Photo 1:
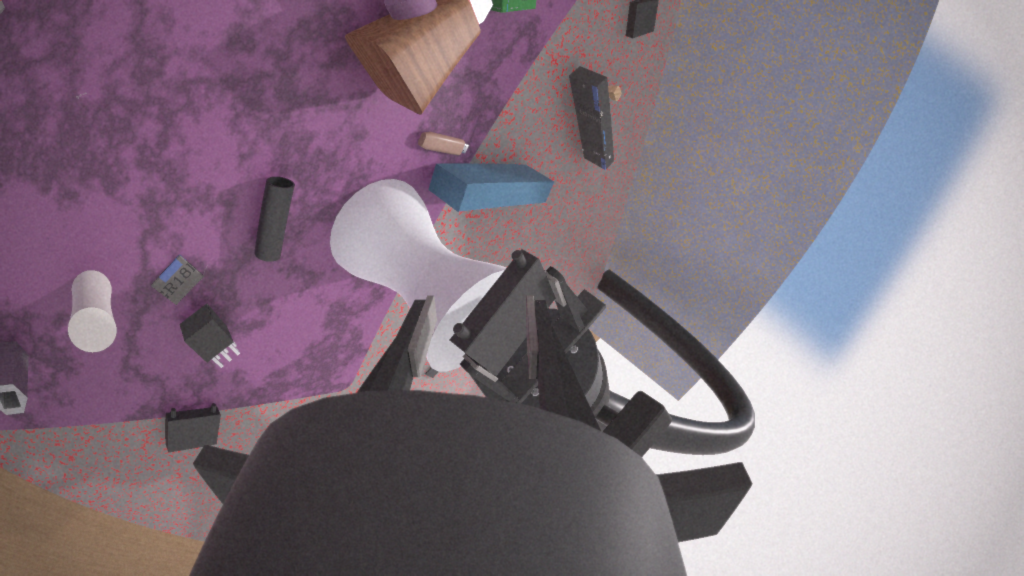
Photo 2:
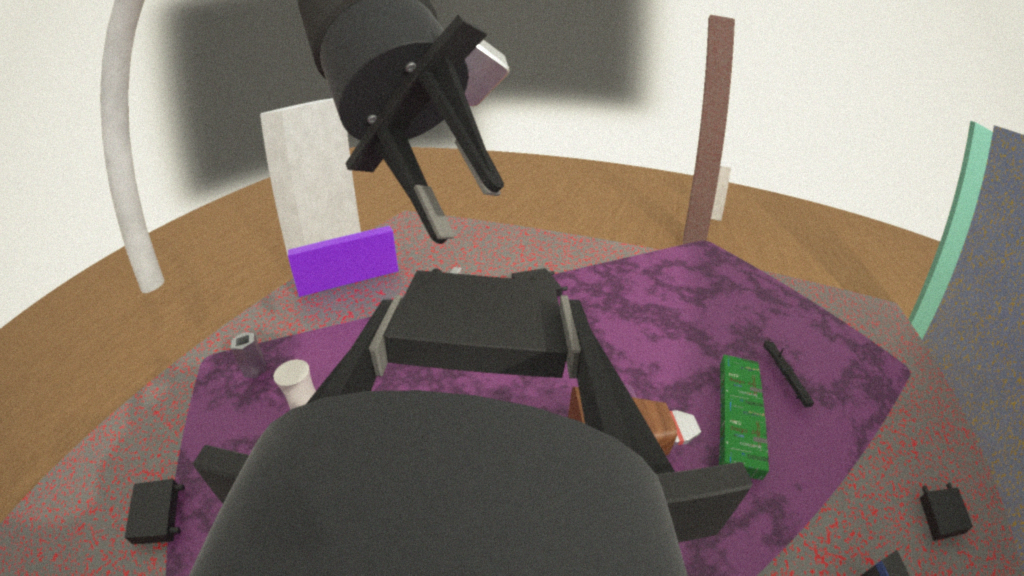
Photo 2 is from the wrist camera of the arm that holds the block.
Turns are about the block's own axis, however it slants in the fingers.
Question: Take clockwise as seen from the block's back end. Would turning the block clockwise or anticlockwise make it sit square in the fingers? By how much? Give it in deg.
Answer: Anticlockwise, 6°
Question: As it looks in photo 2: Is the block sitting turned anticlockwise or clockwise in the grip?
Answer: Clockwise
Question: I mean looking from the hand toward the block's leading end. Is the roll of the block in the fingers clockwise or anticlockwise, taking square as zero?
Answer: Clockwise
